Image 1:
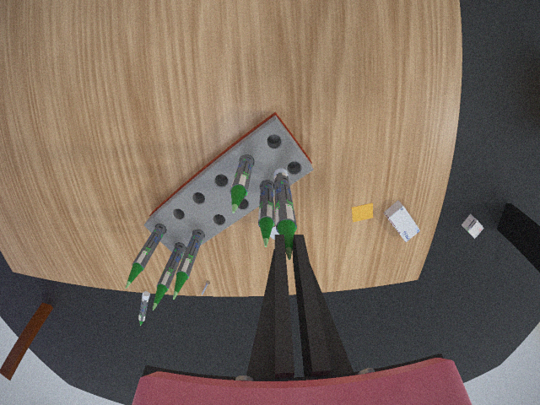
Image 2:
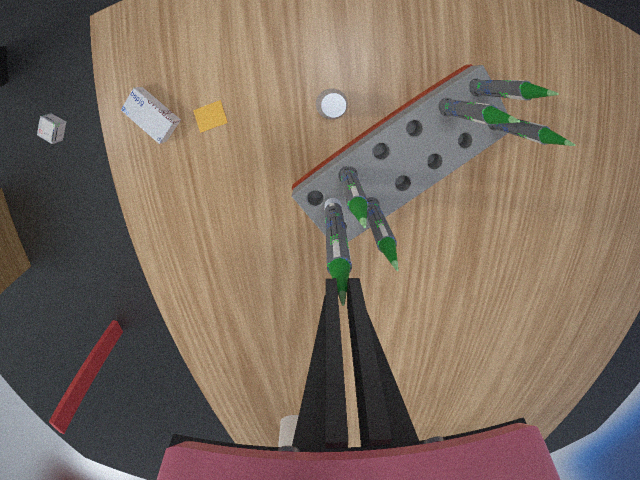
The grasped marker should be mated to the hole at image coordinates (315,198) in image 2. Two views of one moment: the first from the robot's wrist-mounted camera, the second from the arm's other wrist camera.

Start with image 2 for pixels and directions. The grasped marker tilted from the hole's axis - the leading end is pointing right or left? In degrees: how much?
0°
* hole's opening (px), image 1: (294, 168)
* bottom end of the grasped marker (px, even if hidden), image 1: (280, 174)
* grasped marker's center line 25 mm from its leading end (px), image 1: (282, 185)
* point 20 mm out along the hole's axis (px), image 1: (296, 175)
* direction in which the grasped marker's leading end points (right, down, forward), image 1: [0.00, -0.46, 0.89]
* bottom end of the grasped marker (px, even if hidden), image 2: (332, 205)
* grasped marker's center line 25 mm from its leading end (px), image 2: (334, 217)
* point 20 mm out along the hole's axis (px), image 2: (315, 207)
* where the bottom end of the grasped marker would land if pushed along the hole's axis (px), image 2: (332, 198)
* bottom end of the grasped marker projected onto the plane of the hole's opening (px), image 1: (280, 168)
